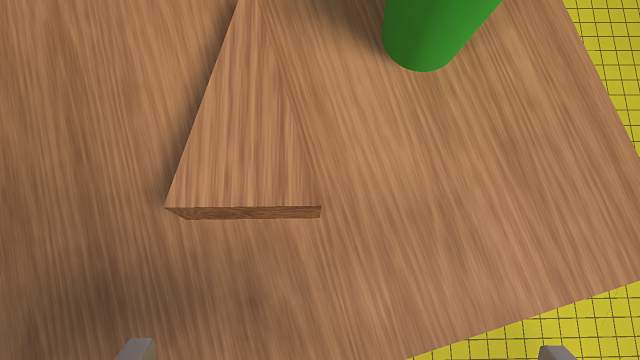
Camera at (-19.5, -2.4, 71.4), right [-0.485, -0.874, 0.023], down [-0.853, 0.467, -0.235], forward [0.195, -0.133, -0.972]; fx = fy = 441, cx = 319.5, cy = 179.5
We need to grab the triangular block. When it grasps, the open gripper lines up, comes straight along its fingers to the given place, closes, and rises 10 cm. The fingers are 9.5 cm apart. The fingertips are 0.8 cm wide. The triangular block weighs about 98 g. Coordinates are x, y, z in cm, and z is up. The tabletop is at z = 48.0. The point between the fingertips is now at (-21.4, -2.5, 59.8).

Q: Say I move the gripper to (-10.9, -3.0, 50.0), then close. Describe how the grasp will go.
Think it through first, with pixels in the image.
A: Open fingertips: (144, 126) and (330, 131)
Their height above the table: 2.0 cm
Way in: clear.
The fingers overlap it by 2.3 cm from their tips.
Width at the pads: 5.5 cm
Once gripped, the pads press on it about 20° from head-on.
Weight: about 98 g
Center of mass: (250, 134)
The pads can hold that.
Answer: It's held firmly, and lifts cleanly.

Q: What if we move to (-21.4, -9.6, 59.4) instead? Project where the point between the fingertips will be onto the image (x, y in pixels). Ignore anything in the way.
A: (567, 218)

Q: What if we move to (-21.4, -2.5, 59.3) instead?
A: (347, 350)

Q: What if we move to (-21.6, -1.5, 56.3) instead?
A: (313, 358)

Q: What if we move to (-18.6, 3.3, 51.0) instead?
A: (183, 332)

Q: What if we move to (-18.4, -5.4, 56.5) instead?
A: (368, 213)

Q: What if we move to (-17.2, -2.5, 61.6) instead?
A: (262, 191)
